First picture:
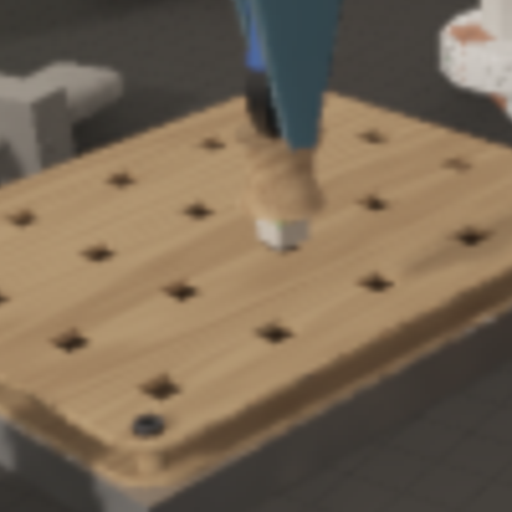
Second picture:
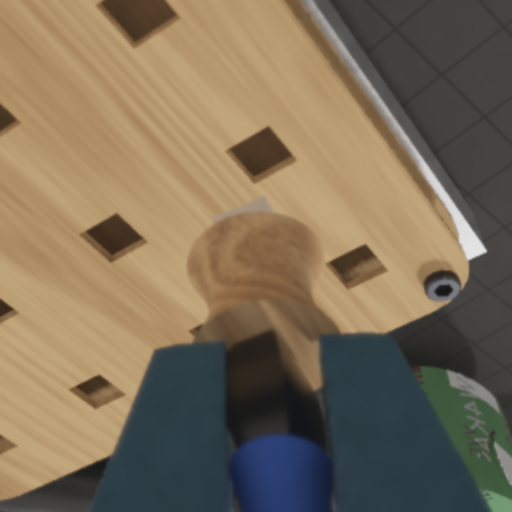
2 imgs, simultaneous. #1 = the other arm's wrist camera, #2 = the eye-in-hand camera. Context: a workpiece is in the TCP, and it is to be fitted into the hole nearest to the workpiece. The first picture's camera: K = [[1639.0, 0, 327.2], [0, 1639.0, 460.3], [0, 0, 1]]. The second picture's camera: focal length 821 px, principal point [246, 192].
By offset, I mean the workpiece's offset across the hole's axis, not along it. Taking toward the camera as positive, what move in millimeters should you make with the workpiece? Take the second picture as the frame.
-3 mm
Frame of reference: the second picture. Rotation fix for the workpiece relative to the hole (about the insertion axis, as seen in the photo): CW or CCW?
CCW
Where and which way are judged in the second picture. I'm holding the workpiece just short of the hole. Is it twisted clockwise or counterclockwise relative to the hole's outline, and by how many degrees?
Clockwise, 8 degrees.
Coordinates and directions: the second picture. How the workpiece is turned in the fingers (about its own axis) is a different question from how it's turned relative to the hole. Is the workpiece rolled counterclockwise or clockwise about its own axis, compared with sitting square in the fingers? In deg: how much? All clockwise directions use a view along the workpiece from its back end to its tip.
Counterclockwise, 23°
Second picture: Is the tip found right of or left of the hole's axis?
Left
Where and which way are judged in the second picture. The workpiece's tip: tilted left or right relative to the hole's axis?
Left
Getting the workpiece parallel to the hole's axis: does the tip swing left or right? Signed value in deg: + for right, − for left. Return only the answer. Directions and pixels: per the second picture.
3
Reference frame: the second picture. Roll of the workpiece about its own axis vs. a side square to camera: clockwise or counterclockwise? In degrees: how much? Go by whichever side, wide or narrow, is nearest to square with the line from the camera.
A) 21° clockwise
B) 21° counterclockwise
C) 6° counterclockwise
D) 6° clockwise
B
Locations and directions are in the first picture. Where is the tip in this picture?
[284, 238]
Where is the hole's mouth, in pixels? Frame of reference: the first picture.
[276, 331]
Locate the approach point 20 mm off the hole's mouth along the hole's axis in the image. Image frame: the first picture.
[268, 225]
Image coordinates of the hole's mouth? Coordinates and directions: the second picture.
[261, 155]
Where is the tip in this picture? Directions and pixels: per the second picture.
[250, 224]
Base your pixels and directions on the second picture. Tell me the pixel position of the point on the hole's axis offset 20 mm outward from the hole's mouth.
[269, 263]
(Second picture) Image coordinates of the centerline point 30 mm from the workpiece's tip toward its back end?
[279, 453]
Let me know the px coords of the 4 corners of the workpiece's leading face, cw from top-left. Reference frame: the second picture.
[212, 216], [264, 194], [288, 232], [238, 253]
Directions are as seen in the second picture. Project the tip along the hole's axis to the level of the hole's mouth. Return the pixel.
[246, 139]
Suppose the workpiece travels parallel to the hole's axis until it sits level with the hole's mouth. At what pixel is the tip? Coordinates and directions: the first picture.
[290, 324]
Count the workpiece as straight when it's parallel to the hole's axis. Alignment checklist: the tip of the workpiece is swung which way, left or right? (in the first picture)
left
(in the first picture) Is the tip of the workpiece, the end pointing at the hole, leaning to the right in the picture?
No
